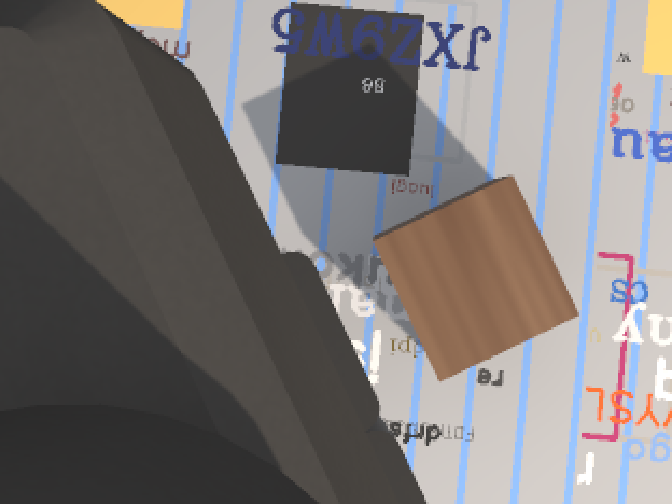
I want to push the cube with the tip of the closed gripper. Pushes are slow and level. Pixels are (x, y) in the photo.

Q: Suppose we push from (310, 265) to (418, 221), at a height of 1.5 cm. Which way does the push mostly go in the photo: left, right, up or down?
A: right

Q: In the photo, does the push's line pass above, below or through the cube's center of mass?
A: Above it

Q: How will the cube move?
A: It slides, and turns clockwise by about 30° (seen from above).
